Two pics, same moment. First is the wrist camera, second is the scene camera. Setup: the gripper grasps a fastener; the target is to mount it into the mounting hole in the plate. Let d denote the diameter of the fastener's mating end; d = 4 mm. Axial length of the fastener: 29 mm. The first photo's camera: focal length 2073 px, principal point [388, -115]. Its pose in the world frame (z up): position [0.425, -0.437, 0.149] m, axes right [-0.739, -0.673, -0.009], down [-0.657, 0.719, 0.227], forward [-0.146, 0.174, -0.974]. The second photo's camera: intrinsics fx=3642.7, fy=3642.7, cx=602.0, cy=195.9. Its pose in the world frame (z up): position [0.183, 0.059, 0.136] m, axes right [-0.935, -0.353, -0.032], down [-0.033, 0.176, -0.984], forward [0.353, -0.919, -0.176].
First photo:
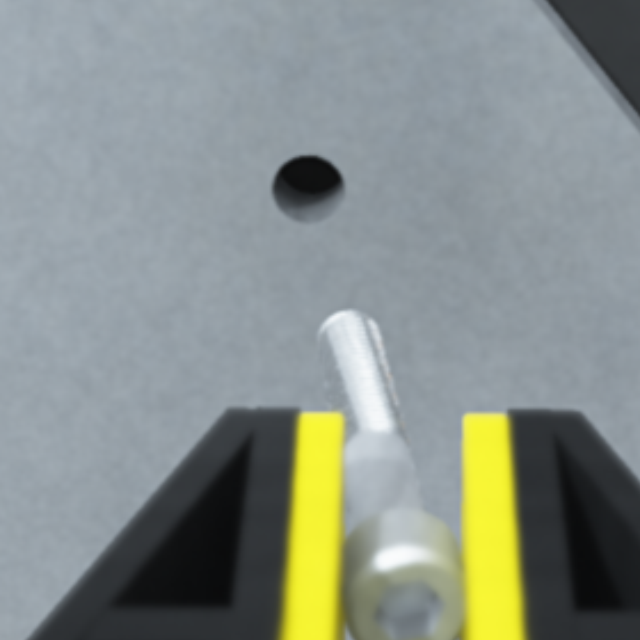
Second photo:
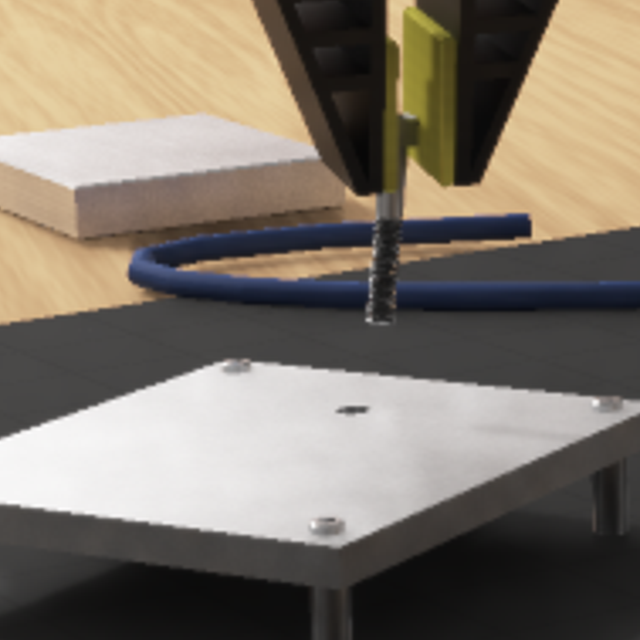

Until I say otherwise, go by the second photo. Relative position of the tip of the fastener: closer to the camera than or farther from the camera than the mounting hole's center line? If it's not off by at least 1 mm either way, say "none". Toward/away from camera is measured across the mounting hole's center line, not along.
Closer
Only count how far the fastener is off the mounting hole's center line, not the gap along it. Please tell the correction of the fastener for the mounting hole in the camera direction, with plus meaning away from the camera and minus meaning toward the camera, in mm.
+4 mm
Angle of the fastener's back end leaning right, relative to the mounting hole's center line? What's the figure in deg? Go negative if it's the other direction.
7
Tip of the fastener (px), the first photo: [348, 339]
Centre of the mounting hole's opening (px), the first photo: [308, 189]
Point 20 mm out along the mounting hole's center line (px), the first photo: [292, 317]
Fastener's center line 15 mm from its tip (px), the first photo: [376, 462]
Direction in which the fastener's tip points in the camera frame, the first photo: [-0.12, -0.23, 0.97]
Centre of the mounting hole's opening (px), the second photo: [353, 410]
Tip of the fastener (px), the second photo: [380, 322]
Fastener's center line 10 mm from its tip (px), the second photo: [386, 251]
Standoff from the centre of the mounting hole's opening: 13 mm
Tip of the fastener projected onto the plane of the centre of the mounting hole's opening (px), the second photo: [384, 414]
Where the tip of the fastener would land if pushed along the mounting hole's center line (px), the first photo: [354, 253]
